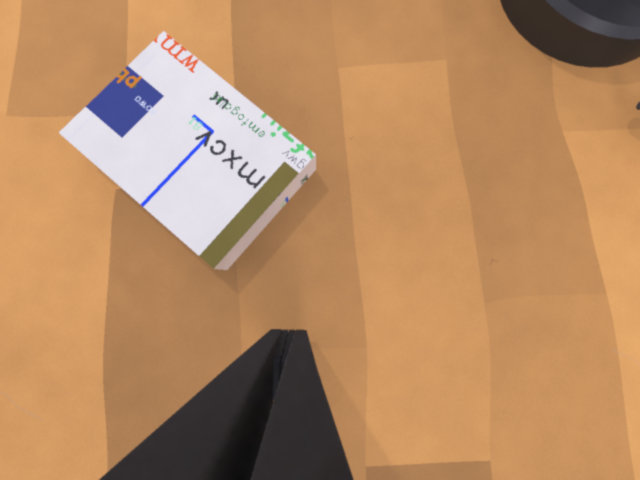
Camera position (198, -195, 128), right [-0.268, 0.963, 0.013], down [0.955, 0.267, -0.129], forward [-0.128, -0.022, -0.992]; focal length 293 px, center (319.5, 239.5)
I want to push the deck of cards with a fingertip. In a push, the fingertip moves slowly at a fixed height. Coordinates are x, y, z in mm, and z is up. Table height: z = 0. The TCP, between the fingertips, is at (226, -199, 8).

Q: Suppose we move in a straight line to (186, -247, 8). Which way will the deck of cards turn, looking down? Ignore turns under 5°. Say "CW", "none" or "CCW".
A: CW

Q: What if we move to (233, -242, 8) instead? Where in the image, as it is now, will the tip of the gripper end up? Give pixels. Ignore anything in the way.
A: (177, 332)

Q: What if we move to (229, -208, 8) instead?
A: (265, 345)
